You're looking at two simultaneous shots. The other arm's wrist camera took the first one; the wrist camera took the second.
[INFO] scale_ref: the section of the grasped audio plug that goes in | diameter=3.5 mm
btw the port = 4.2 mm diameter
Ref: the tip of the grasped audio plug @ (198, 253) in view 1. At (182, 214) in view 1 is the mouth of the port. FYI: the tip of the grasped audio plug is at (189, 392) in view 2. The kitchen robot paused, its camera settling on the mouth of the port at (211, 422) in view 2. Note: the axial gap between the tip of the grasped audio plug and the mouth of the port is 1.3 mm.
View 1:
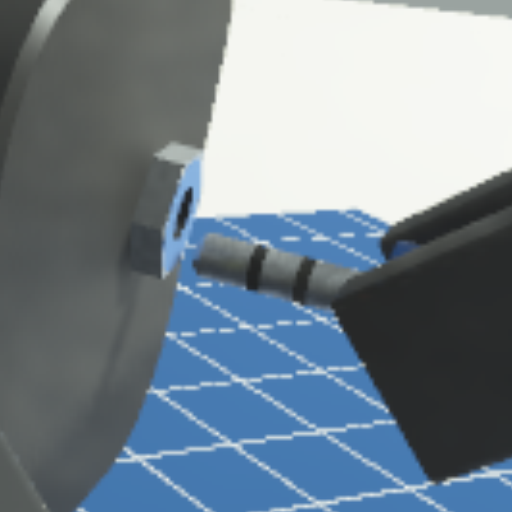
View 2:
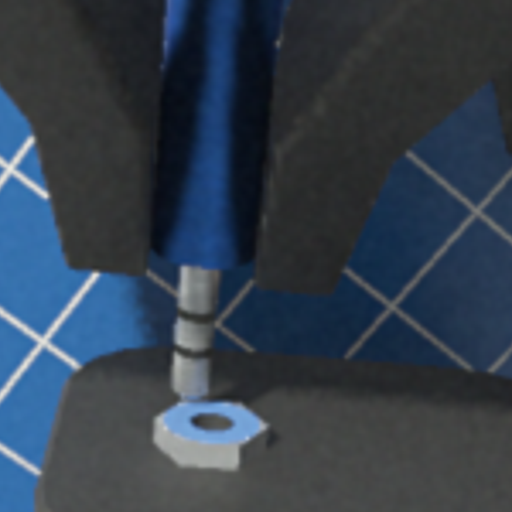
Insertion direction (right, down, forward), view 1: [-0.88, -0.24, 0.40]
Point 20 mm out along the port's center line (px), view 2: (227, 208)
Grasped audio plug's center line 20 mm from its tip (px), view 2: (208, 183)
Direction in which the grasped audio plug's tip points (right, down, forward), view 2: [-0.11, 0.84, 0.53]
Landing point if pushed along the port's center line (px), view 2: (189, 405)
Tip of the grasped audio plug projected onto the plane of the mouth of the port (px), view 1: (182, 248)
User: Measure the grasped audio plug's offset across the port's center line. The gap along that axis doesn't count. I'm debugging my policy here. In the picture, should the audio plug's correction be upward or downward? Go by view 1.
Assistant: Upward
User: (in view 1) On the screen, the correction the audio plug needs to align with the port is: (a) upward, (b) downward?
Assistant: (a) upward
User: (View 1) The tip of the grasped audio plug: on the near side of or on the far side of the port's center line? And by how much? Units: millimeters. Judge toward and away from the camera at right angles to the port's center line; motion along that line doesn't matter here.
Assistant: 3.1 mm to the far side
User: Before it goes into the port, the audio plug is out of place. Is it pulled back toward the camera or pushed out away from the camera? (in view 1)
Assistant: Pushed out
